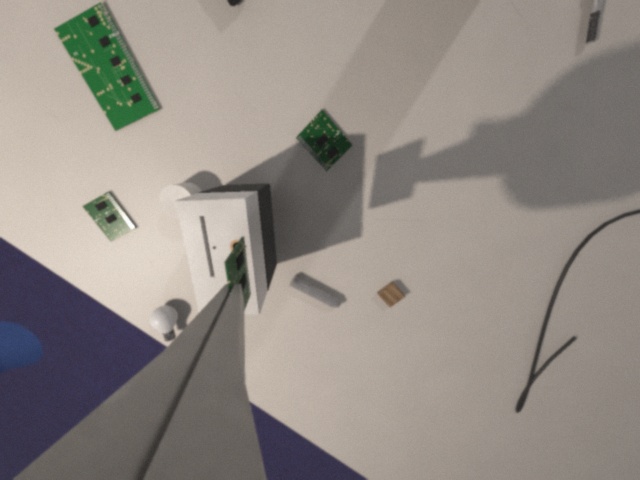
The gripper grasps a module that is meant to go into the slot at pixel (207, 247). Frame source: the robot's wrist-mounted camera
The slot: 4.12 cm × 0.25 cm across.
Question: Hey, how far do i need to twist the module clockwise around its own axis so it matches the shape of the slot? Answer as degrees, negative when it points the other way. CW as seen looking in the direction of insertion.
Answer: -2

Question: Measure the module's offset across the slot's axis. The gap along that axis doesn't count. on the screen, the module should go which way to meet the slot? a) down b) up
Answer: b

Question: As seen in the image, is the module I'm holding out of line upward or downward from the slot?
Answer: downward

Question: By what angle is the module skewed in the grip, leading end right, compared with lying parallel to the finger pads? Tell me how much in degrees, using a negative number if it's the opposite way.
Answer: 0

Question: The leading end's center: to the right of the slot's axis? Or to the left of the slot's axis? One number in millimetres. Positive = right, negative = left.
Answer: 26.6

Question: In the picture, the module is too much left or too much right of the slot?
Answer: Too much right

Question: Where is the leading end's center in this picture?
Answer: (246, 266)

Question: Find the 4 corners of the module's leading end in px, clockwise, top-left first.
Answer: (241, 236), (244, 236), (251, 293), (248, 293)

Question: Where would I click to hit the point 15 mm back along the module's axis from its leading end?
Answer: (240, 279)

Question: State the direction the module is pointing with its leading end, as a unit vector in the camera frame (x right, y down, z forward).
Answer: [0.00, -0.40, 0.91]

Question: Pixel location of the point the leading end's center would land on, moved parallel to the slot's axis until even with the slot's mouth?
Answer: (250, 261)

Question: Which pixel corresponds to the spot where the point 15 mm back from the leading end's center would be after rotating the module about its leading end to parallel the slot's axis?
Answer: (240, 277)
